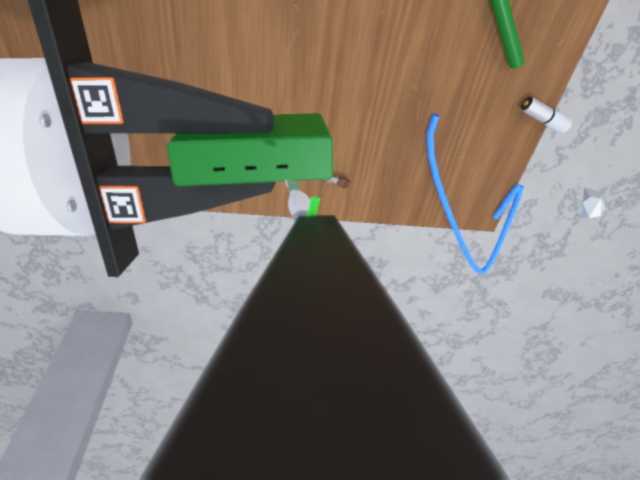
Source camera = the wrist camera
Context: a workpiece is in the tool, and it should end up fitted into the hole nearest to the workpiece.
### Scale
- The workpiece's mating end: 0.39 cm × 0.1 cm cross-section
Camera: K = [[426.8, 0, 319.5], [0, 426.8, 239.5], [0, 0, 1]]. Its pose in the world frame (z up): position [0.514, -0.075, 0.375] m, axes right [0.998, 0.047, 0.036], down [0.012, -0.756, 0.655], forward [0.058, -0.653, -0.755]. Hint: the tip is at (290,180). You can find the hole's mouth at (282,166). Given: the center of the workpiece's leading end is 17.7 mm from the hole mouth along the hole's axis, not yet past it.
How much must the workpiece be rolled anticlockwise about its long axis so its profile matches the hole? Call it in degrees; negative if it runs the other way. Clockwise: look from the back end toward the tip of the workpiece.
+14
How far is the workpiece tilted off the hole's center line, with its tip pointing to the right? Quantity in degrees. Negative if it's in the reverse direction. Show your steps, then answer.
Tip at (290,180)
20 mm back along its center line: (299,204)
If it were straight, that would be at (292,202)
The difference has a component of 6.5 px to the right
At about 3.18 px/mm, that's 6.5 / 3.18 = 2.0 mm
Its back end leans asin(2.0 / 20) = 6° that way, so its tip points to the left
Answer: -6
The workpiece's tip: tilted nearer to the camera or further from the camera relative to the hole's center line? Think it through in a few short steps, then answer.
Tip at (290,180)
20 mm back along its center line: (299,204)
If it were straight, that would be at (292,202)
The difference has a component of 2.1 px further from the camera
At about 2.94 px/mm, that's 2.1 / 2.94 = 0.7 mm
Its back end leans asin(0.7 / 20) = 2° that way, so its tip points nearer to the camera
Answer: Nearer
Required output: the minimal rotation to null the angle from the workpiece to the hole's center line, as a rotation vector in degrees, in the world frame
[-2, -6, 1]
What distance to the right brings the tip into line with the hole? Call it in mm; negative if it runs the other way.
-2.8
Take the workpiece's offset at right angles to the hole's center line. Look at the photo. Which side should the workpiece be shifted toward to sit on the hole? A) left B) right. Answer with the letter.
A
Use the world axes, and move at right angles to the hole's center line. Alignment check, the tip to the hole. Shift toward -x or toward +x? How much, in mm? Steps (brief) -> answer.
Move to the right ≈ -2.8 mm, along [1.00, 0.05, -0.06]
Move further from the camera ≈ 0.2 mm, along [0.06, -0.97, 0.23]
x: -2.8 × 1.0 + 0.2 × 0.06 = -2.8 mm
Answer: -x, 2.8 mm
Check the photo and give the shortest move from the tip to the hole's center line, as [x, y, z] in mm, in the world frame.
[-2.8, -0.4, 0.2]
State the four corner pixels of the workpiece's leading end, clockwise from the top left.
(285,178), (296,180), (295,183), (285,181)
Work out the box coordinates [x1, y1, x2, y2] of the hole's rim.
[276, 164, 288, 168]
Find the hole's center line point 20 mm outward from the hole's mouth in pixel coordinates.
(283,184)
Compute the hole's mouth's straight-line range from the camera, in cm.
17.0 cm
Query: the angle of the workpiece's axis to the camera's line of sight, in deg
23 degrees
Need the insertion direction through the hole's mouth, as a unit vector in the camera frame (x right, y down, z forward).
[-0.09, -0.46, 0.88]
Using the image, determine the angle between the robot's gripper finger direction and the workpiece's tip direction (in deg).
11 degrees
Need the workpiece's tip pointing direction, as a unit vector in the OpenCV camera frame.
[-0.19, -0.48, 0.85]
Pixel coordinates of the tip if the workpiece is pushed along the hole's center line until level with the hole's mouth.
(289,165)
